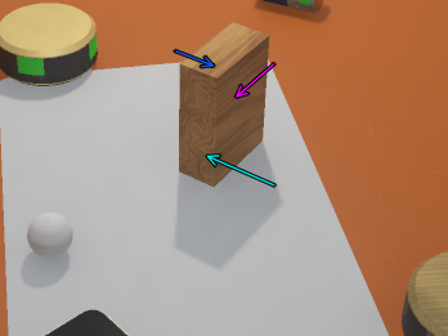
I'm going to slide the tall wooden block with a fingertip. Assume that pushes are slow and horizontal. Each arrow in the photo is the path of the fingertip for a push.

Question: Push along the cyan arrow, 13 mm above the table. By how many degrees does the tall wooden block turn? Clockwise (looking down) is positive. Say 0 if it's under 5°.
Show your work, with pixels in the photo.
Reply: The push goes from (274, 185) to (207, 156).
In the photo, it goes mostly left.
The center of mass is at (223, 104). Projected to the push's height, it's at (222, 142).
The push's line passes below the center of mass.
Pushing left, below the center of mass, turns it clockwise.
Answer: 21
